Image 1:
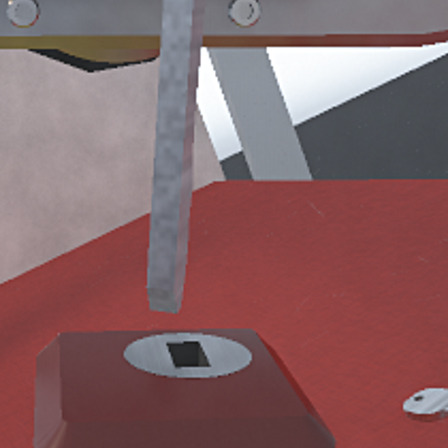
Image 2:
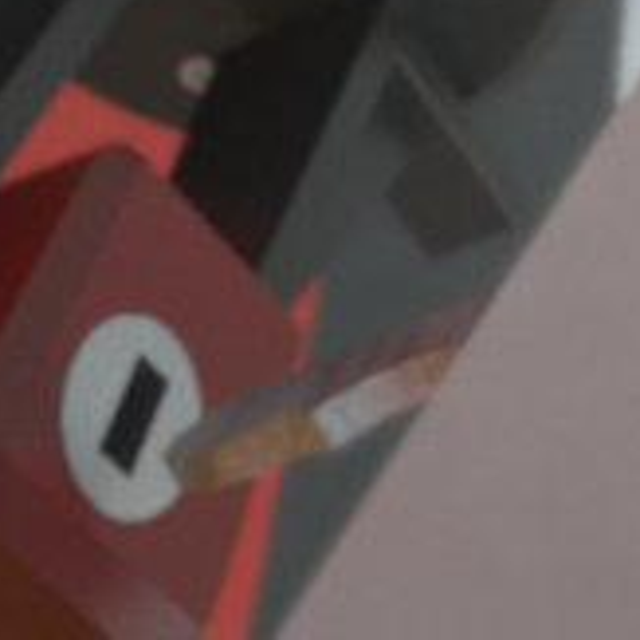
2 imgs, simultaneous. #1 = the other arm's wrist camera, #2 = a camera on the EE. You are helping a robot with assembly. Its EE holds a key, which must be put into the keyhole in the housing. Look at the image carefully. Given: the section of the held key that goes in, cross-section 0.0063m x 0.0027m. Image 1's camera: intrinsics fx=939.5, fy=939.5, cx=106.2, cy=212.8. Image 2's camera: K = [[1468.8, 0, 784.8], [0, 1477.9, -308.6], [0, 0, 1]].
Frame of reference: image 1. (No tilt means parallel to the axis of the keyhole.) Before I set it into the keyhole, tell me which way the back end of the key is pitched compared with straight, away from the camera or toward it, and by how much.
Toward the camera by 2.1°
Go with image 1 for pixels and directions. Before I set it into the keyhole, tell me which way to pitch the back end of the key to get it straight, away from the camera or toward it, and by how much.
Away from the camera by 2.1°
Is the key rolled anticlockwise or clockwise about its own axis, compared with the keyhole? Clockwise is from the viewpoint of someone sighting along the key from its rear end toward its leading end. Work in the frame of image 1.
Clockwise
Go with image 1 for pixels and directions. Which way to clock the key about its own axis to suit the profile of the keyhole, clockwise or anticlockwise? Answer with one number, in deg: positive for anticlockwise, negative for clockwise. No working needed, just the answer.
19.7
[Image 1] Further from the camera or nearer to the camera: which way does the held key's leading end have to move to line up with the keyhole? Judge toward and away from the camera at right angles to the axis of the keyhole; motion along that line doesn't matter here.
Nearer
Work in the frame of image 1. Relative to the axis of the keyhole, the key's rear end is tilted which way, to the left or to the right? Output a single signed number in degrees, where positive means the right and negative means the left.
2.9
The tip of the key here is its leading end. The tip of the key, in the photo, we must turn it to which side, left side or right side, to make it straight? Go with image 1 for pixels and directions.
right
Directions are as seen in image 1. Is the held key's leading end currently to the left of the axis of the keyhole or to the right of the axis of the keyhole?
Left
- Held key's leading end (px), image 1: (165, 308)
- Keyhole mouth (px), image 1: (187, 354)
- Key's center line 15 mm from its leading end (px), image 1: (175, 159)
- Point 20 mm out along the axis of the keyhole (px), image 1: (190, 148)
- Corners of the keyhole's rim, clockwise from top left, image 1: (165, 342), (199, 341), (211, 367), (174, 368)
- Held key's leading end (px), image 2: (178, 463)
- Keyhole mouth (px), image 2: (134, 414)
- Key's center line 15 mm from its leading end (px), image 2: (377, 383)
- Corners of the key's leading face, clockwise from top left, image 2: (175, 435), (196, 471), (181, 492), (160, 456)
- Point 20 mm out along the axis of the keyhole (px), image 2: (398, 328)
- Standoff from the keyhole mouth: 3.6 mm
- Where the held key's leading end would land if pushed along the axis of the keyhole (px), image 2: (131, 478)
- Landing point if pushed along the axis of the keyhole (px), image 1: (165, 343)
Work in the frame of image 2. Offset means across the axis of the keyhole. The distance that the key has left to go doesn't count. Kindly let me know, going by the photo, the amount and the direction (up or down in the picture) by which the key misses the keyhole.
Down, 3.6 mm
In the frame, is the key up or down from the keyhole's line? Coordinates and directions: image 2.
It's down from the line in the frame.
